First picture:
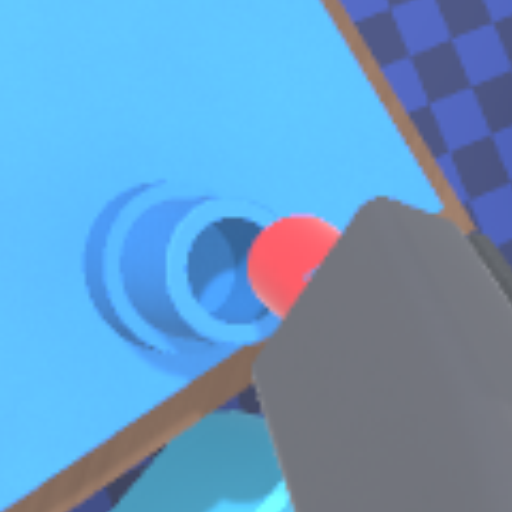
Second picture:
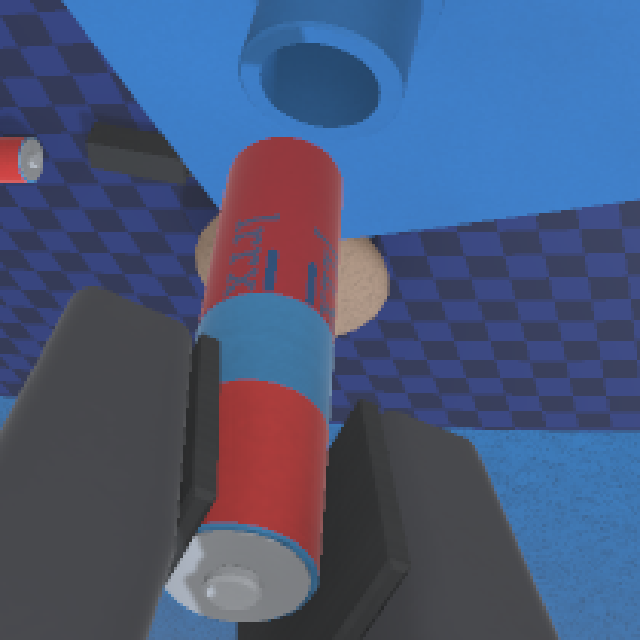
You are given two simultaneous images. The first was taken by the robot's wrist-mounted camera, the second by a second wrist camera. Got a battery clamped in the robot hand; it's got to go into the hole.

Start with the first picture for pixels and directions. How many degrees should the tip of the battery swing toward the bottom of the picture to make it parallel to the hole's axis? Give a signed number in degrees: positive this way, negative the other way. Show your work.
Tip at (296, 262)
10 mm back along its center line: (338, 298)
If it were straight, that would be at (350, 265)
The difference has a component of 33.3 px toward the bottom of the picture
At about 10.56 px/mm, that's 33.3 / 10.56 = 3.2 mm
Its back end leans asin(3.2 / 10) = 19° that way, so its tip points toward the top of the picture
Answer: 19

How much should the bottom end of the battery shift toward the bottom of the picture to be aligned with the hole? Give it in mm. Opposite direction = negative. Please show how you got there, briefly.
Tip at (296, 262), hole at (236, 270)
Gap along the axis ≈ 11.3 mm
Pushed straight in, it lands at (242, 260)
Its miss has a component of 11.1 px toward the top of the picture
Scale that way ≈ 9.2 px/mm
Offset = 11.1 / 9.2 = 1.2 mm
Answer: 1.2

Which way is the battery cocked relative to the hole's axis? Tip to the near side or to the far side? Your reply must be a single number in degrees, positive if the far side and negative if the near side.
6

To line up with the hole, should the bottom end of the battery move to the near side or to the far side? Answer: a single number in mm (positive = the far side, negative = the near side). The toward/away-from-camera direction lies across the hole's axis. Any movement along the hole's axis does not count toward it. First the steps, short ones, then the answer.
The first picture: tip at (296, 262), hole at (236, 270)
The second picture: tip at (285, 183), hole at (319, 86)
Let g be the gap along the axis, d the offset away from the first picture's camera, and s the offset downward in the first picture
s ≈ -1.2 mm
In the first picture it looks 5.9 mm out along the axis: 0.46 g + 0.89 d + 0.01 s = 5.9
In the second picture it looks 9.3 mm out along the axis: 0.75 g + 0.02 d - 0.66 s = 9.3
Solving: g = 11.3 mm, d = 0.8 mm
Answer: -0.8
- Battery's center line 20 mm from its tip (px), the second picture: (266, 330)
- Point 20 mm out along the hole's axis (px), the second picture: (272, 256)
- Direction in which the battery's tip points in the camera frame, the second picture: [0.11, -0.45, 0.88]
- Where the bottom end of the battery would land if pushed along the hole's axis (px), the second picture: (310, 92)
